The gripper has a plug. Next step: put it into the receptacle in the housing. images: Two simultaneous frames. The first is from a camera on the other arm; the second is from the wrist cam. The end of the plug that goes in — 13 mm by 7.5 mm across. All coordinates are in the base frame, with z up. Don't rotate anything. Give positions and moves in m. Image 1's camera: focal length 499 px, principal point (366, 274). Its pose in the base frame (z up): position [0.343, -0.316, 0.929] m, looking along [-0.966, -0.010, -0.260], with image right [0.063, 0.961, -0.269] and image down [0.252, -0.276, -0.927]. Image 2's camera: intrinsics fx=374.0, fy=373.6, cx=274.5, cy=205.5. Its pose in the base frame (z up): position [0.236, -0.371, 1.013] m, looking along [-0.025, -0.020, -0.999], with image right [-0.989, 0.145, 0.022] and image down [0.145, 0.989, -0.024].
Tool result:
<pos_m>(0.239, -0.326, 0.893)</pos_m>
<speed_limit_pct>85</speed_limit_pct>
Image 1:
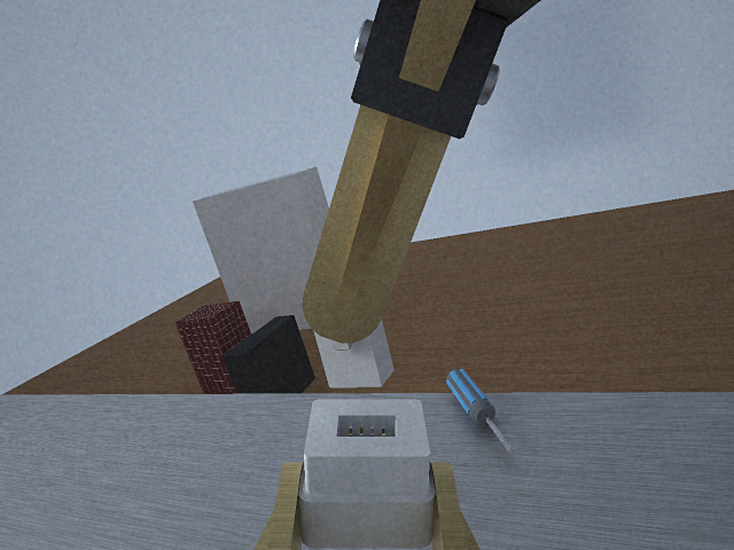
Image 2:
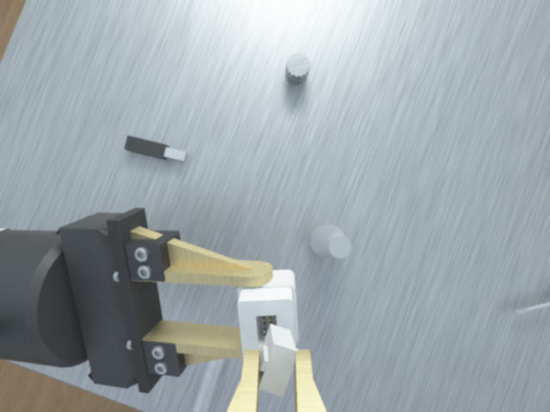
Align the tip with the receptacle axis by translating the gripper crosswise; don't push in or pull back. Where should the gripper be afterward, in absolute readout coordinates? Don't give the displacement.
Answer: (0.242, -0.325, 0.893)
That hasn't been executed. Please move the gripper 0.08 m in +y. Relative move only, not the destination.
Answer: (0.000, 0.080, 0.000)
